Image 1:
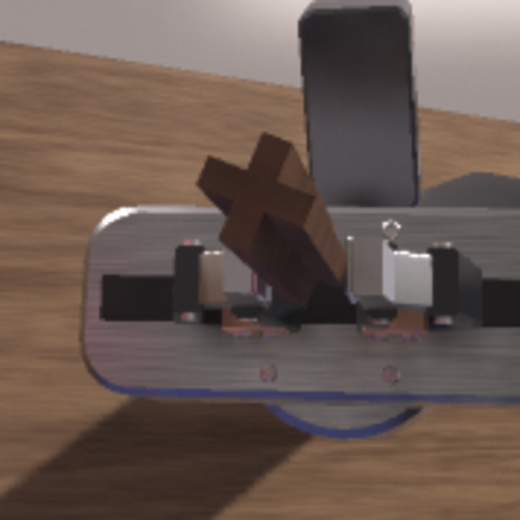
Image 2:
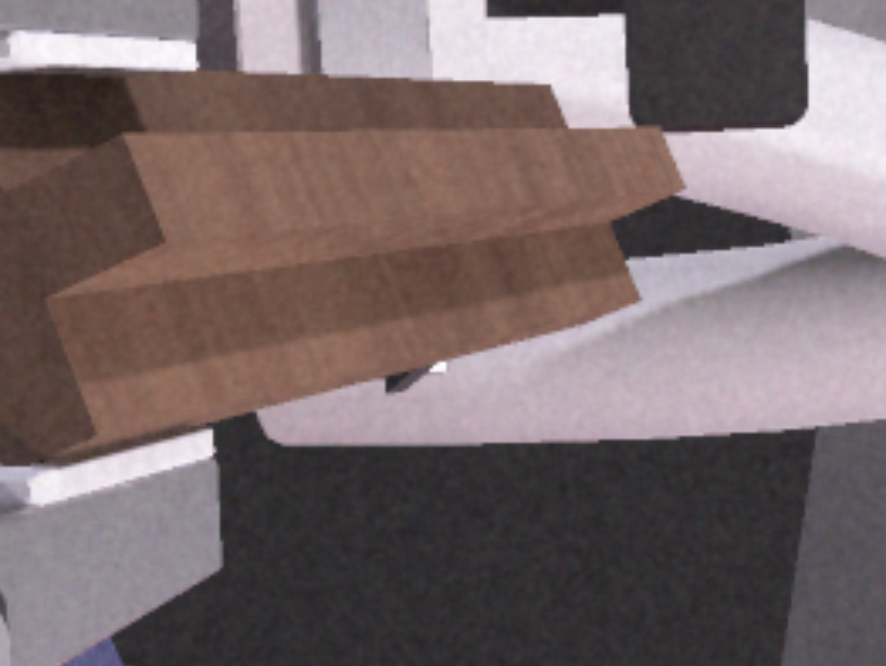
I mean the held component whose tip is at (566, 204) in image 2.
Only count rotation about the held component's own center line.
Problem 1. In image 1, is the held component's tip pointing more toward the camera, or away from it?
toward
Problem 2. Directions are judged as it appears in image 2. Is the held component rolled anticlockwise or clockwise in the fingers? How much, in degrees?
21° anticlockwise
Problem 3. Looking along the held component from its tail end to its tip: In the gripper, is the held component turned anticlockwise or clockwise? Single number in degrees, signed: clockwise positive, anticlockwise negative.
-21
